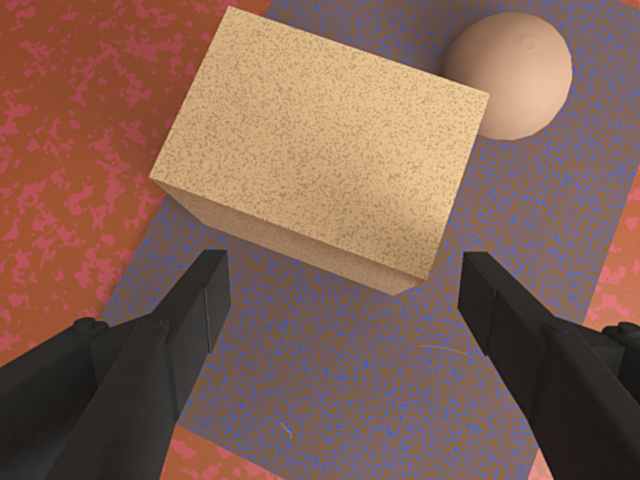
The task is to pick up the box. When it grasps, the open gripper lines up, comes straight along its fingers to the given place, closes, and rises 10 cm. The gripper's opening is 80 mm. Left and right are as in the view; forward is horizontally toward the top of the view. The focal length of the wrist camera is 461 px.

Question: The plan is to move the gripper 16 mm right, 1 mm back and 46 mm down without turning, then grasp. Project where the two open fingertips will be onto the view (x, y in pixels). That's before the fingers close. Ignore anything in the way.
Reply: (285, 290) and (466, 291)

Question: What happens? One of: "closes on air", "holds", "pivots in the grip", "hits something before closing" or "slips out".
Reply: slips out

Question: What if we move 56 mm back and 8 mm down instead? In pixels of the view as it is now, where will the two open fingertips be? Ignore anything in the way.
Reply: (227, 444) and (462, 447)

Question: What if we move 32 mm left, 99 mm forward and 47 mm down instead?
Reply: (189, 85) and (353, 86)

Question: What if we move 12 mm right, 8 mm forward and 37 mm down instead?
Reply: (276, 269) and (462, 271)

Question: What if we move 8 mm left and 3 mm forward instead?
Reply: (207, 269) and (437, 270)
